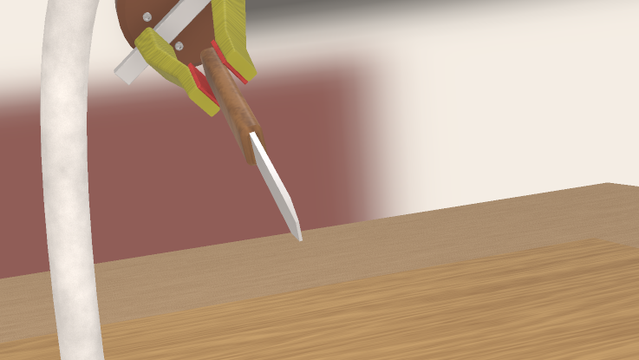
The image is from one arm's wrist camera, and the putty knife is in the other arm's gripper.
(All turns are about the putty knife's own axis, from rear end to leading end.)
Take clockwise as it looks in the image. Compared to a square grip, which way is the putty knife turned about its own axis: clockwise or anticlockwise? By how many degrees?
Clockwise, 29°
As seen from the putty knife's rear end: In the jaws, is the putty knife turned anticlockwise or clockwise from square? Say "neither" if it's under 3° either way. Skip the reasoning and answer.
Anticlockwise
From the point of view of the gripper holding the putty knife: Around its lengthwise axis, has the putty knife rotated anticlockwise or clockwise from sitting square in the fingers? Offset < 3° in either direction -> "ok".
Anticlockwise
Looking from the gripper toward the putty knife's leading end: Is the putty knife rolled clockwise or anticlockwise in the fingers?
Anticlockwise
